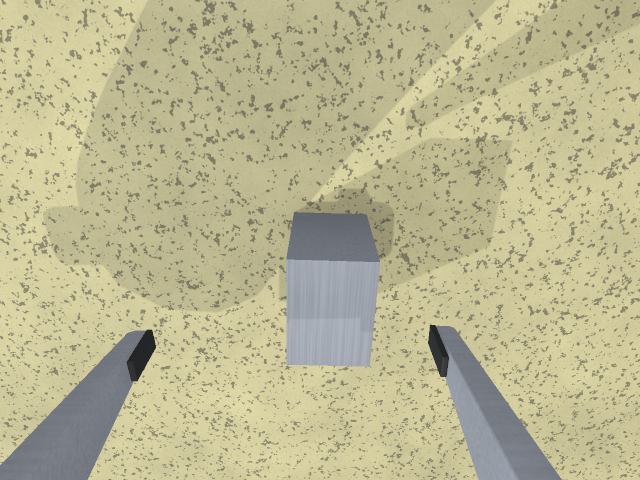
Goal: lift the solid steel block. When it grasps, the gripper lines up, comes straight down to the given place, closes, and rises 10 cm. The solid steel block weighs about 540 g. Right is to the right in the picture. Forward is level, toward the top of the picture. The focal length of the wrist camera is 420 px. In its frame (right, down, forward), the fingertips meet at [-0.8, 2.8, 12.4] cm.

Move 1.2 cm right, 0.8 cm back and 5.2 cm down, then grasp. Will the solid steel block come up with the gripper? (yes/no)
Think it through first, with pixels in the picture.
Open fingertips: [231, 275] and [426, 272]
Their height above the table: 2.1 cm
Way in: clear.
The fingers overlap it by 2.5 cm from their tips.
Width at the pads: 3.2 cm
Once gripped, the pads press on it head-on.
Weight: about 540 g
Center of mass: [329, 284], 0.4 cm horizontally from the middle of where it's gripped
The pads can hold that.
Answer: yes

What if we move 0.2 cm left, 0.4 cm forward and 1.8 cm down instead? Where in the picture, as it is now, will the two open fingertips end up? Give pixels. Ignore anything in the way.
[166, 294] and [411, 291]

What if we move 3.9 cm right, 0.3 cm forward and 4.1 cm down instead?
[294, 265] and [506, 261]

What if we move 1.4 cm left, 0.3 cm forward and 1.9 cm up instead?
[69, 373] and [390, 368]

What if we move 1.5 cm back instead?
[162, 376] and [423, 373]

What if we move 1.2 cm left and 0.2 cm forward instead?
[111, 333] and [386, 329]

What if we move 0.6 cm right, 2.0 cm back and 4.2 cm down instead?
[214, 313] and [413, 310]

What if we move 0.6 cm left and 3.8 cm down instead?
[174, 275] and [389, 272]
